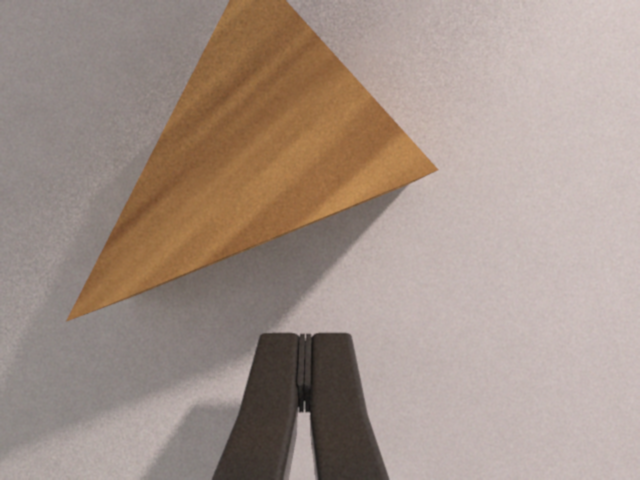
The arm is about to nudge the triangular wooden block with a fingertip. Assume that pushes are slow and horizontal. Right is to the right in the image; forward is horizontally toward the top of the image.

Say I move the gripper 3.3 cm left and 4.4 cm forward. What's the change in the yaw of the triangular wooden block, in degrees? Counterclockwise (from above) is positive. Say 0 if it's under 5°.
-44

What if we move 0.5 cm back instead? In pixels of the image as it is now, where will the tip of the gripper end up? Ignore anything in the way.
(305, 367)

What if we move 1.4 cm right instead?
(363, 347)

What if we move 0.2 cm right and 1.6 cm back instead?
(313, 410)

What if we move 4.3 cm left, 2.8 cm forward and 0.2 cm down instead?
(133, 233)
